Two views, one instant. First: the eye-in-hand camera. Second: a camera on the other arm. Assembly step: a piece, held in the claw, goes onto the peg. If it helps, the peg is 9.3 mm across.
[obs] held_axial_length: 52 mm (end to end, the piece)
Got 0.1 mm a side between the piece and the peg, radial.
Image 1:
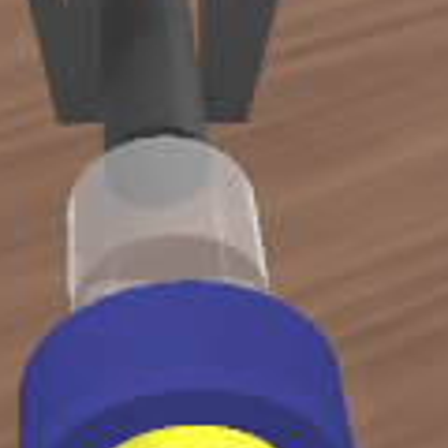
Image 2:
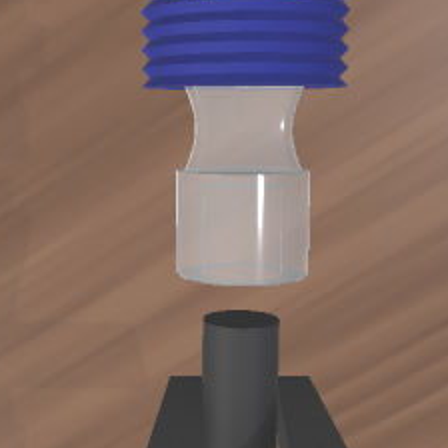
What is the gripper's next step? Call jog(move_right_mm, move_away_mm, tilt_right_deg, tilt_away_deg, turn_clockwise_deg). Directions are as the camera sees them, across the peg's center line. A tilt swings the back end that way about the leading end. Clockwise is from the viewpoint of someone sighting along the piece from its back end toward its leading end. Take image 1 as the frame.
jog(0.0, -0.1, 0, 0, 0)
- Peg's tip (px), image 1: (157, 167)
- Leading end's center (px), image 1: (160, 209)
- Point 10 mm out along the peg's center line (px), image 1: (164, 242)
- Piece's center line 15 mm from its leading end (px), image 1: (172, 332)
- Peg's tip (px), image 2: (240, 318)
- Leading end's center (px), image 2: (241, 273)
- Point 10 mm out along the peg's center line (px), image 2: (242, 237)
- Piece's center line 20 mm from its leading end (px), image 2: (243, 105)
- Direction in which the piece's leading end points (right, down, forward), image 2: [0.00, 0.99, 0.15]
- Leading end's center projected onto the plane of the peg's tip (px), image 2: (241, 318)
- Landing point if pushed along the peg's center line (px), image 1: (157, 168)
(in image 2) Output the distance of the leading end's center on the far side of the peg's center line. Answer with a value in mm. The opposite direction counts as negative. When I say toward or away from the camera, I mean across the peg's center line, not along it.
0
